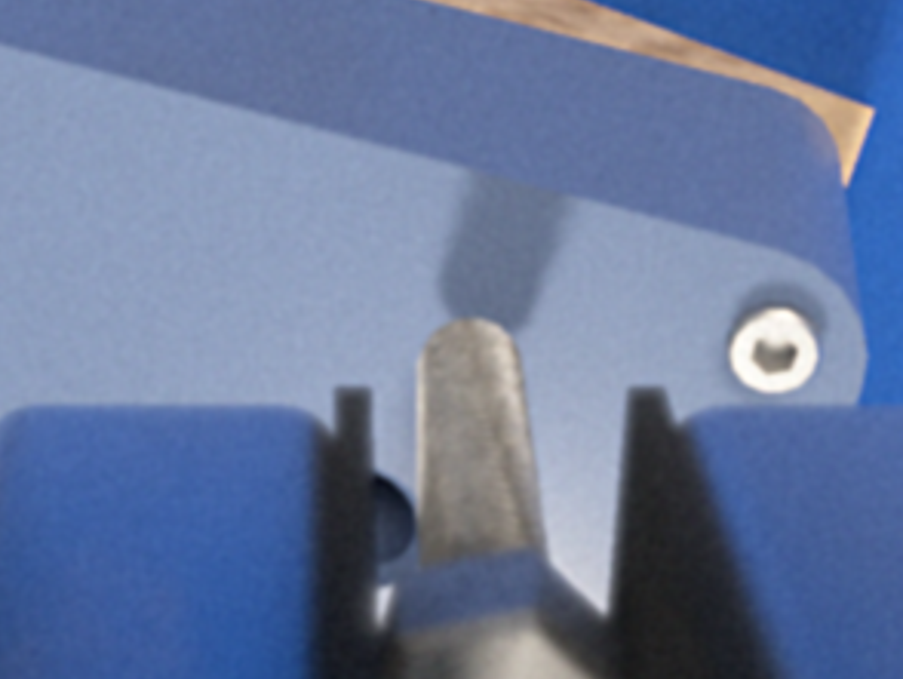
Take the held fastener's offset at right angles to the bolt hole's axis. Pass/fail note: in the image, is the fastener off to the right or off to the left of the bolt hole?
Off to the right

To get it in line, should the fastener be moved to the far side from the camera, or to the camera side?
To the far side from the camera, 15.7 mm.

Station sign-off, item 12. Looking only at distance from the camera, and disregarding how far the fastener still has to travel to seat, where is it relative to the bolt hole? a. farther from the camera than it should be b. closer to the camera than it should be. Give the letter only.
b

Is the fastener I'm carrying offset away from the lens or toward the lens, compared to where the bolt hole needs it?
It's offset toward the lens.

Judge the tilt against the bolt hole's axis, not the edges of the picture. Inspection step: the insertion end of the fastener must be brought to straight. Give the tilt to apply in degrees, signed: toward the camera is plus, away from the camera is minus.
8°

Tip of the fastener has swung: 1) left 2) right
1

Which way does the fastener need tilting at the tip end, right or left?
Right
